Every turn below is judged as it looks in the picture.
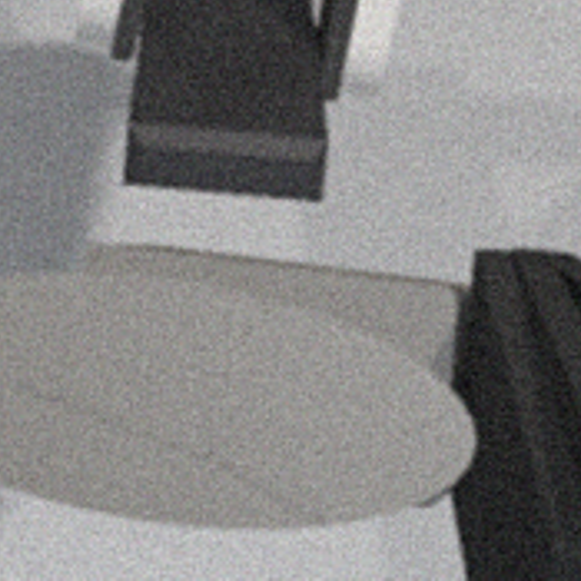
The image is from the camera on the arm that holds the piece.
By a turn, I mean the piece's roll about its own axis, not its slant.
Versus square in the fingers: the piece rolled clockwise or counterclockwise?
clockwise
